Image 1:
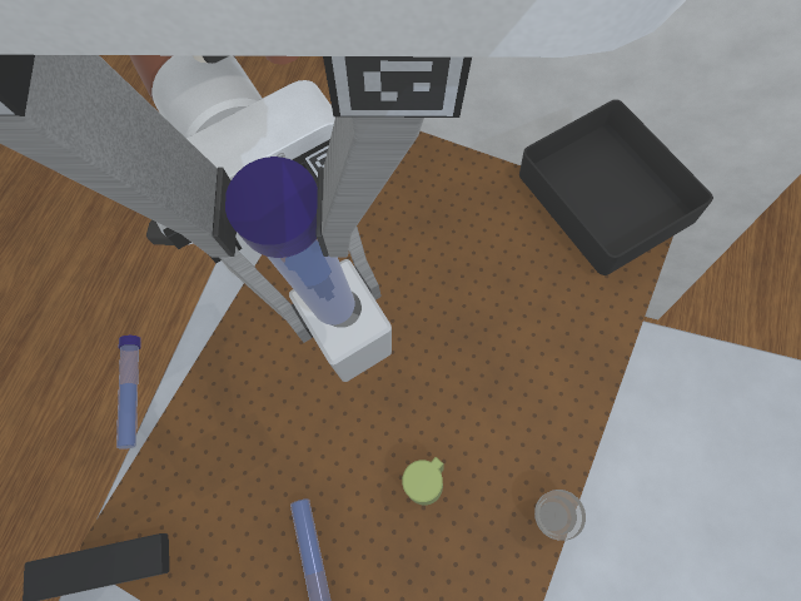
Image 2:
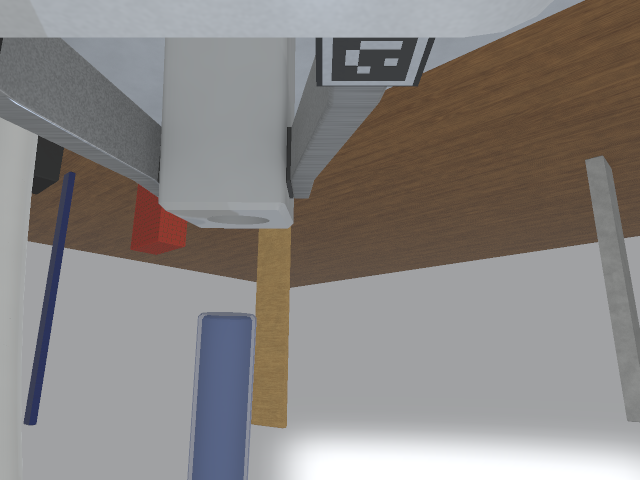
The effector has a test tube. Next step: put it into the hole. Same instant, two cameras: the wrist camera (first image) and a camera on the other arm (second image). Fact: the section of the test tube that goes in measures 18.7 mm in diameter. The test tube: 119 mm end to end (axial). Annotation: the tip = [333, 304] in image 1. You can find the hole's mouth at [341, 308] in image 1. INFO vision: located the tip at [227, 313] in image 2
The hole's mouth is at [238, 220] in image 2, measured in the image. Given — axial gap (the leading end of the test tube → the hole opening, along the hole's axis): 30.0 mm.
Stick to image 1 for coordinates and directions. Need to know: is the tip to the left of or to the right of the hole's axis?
Left
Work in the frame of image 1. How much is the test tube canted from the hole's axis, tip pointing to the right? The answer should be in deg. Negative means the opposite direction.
+1.5
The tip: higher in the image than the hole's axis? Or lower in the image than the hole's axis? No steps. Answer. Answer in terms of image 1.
Lower
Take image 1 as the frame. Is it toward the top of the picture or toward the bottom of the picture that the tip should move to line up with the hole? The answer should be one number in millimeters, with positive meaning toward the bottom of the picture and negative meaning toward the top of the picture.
-5.6
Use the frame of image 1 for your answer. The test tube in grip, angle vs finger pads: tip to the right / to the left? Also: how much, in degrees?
Right, 1.5°
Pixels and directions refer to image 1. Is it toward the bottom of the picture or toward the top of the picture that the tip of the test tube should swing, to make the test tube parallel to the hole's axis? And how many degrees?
Down, 1.8°
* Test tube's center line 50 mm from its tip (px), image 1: [316, 275]
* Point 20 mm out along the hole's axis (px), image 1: [337, 297]
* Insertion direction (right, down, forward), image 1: [-0.02, 0.25, 0.97]
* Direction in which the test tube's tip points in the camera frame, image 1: [0.01, 0.21, 0.98]
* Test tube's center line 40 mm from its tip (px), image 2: [220, 441]
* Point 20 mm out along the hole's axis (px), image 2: [237, 282]
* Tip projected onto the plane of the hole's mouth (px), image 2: [230, 222]
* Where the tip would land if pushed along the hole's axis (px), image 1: [339, 319]
